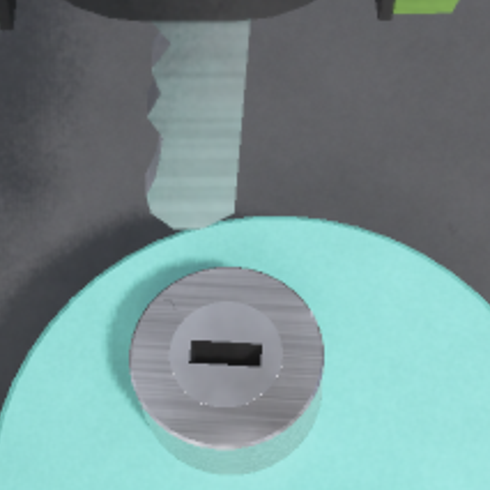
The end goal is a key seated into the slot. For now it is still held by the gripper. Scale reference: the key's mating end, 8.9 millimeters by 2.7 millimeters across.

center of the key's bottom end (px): (187, 217)
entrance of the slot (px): (225, 353)
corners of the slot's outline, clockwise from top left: (191, 340), (262, 344), (260, 367), (189, 363)
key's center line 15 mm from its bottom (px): (189, 126)
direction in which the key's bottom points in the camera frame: [0.00, 0.46, 0.89]
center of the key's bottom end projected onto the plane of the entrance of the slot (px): (212, 352)
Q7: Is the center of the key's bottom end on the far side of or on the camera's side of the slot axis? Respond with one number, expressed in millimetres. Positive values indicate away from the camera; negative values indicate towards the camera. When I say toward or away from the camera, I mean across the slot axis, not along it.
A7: +1
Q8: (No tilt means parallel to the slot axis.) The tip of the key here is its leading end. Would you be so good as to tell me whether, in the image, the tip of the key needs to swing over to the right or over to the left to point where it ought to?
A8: It needs to swing 6° over to the right.
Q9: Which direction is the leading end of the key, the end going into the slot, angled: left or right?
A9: left
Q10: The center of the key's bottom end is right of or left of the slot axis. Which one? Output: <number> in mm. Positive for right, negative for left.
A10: -2
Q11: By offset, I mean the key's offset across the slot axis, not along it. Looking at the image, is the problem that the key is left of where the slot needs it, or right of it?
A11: It's left of it.
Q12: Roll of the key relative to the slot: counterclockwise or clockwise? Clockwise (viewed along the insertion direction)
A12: counterclockwise
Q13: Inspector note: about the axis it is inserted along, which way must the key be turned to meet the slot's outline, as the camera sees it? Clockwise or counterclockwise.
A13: clockwise
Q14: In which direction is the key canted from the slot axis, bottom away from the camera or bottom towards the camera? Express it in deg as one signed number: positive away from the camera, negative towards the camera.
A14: -3
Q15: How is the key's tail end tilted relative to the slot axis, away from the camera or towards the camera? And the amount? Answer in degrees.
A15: 3° away
